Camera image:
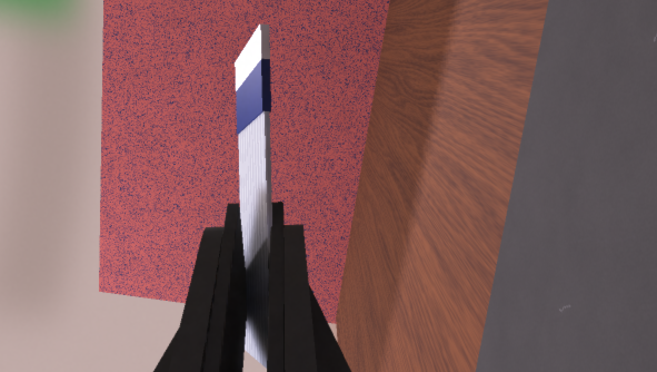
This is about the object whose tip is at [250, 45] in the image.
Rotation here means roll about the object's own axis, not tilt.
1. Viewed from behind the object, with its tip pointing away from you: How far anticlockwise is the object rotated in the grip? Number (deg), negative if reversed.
-18
